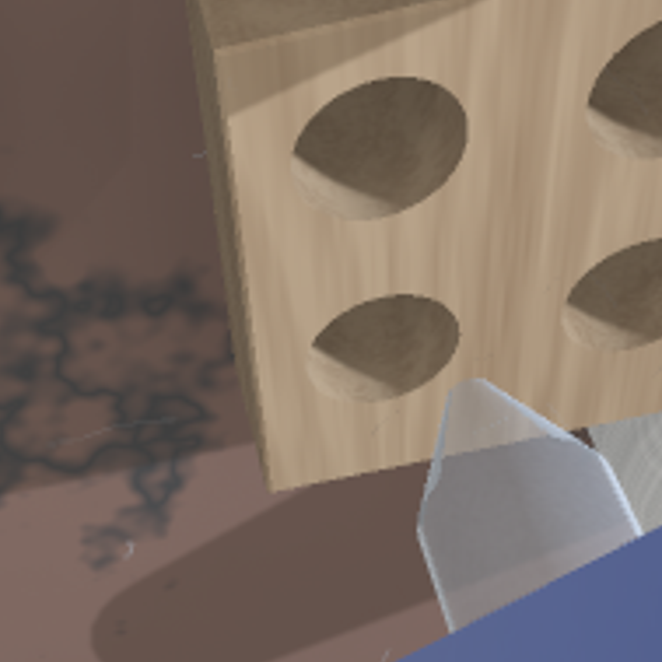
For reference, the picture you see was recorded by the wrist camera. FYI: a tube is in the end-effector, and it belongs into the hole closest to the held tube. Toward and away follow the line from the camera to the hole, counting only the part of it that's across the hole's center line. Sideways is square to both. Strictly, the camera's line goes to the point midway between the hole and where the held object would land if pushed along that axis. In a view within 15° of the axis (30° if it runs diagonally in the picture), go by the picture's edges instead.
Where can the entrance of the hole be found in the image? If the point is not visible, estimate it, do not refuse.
(379, 152)
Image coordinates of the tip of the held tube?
(469, 395)
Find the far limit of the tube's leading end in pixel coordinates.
(475, 411)
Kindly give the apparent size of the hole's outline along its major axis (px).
185
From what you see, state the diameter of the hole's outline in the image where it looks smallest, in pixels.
132
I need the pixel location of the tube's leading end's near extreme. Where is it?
(463, 380)
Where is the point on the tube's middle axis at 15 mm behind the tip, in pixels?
(513, 505)
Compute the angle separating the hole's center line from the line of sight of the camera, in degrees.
43
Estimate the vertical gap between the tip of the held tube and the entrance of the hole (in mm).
37.2
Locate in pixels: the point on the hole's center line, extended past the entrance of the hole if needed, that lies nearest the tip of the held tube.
(473, 402)
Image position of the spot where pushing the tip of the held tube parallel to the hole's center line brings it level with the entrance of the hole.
(375, 145)
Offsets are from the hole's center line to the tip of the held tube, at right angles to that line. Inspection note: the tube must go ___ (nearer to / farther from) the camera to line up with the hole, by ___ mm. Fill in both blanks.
Farther from, 1.2 mm
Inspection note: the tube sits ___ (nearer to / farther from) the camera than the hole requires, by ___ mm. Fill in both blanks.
Nearer to, 1.2 mm
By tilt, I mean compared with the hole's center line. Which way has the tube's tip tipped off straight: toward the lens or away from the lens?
Away from the lens, by 8°.
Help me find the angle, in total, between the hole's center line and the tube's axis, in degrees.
8
